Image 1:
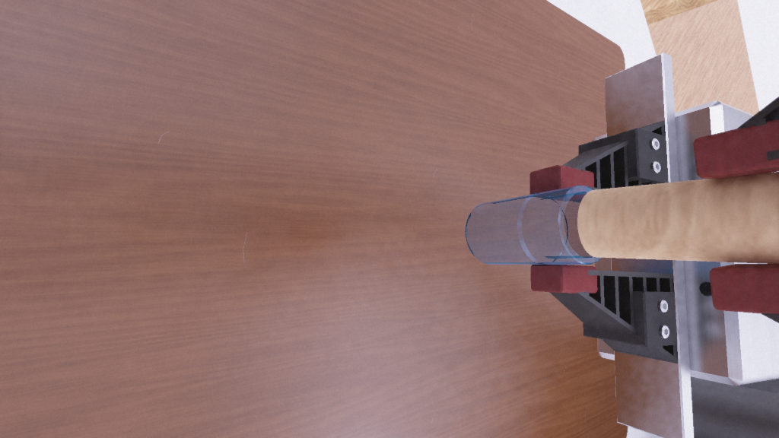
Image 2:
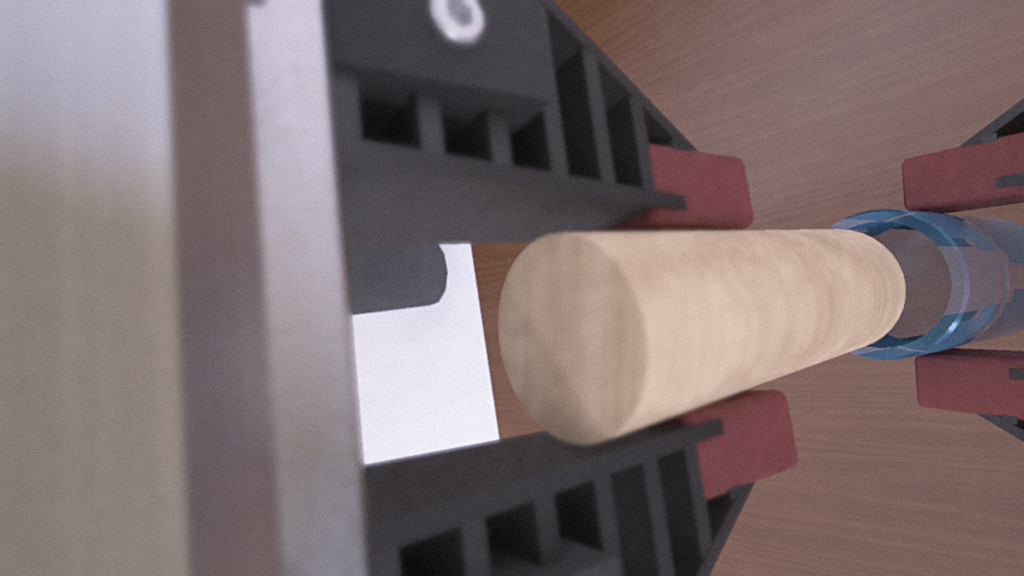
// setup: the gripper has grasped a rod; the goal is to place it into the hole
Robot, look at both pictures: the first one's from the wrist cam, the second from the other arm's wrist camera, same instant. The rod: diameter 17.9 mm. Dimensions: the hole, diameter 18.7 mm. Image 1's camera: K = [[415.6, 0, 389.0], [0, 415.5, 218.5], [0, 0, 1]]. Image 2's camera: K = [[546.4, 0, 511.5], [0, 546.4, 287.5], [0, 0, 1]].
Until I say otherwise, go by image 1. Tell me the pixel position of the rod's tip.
(596, 223)
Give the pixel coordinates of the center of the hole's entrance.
(586, 224)
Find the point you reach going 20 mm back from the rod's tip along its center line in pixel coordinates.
(682, 220)
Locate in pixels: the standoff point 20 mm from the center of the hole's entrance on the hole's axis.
(661, 217)
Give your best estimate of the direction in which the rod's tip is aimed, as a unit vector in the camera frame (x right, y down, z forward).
[-0.57, 0.04, 0.82]
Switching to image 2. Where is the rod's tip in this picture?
(834, 289)
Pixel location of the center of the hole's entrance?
(874, 284)
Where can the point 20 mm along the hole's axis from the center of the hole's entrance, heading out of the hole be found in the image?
(798, 289)
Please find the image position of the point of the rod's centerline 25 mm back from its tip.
(747, 305)
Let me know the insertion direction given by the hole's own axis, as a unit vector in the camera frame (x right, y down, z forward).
[0.85, -0.03, 0.53]
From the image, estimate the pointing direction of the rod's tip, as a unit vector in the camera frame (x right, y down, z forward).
[0.78, -0.07, 0.62]
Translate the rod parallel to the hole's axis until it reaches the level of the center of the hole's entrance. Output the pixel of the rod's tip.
(852, 288)
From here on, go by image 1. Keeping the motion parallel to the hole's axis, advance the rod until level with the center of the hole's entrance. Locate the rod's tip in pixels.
(579, 225)
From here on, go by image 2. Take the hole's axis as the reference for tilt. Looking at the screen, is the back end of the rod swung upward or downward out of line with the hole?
downward
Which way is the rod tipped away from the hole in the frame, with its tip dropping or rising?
rising
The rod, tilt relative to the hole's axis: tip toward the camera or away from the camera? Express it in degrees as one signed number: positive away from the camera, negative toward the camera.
6
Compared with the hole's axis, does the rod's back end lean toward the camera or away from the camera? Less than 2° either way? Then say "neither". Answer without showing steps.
toward
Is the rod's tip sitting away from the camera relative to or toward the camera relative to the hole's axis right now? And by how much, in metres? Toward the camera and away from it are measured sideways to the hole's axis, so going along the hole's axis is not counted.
away, 0.0032 m
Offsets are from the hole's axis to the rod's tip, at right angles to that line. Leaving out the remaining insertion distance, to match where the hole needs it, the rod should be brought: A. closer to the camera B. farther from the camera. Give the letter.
A
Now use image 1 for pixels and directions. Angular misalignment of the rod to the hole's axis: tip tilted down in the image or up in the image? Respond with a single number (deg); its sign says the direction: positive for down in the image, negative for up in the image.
-3
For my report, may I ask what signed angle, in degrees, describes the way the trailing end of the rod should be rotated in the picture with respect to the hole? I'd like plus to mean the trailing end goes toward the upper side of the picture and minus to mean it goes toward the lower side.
+3°
